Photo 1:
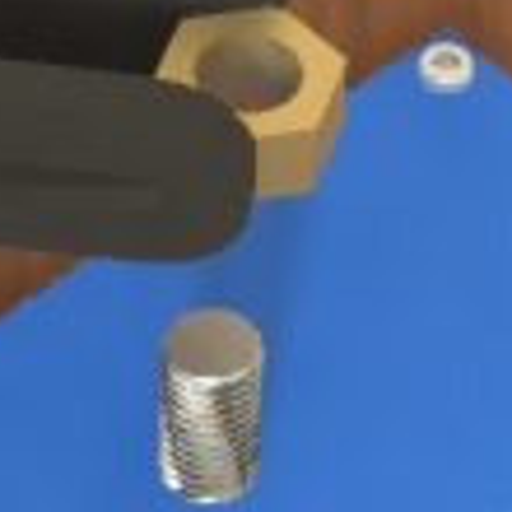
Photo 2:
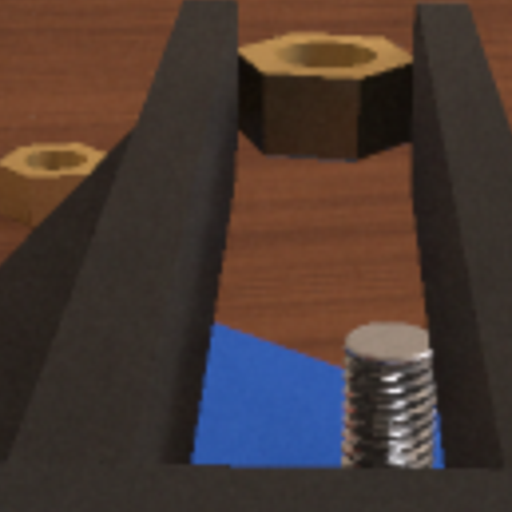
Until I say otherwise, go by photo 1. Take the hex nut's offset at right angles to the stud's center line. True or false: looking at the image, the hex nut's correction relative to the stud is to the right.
False
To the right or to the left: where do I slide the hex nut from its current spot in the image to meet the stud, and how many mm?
To the left, 2.7 mm
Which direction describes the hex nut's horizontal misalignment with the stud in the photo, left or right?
Right
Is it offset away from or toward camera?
Away
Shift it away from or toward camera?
Toward
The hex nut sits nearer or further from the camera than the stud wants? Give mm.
Further, 6.9 mm.
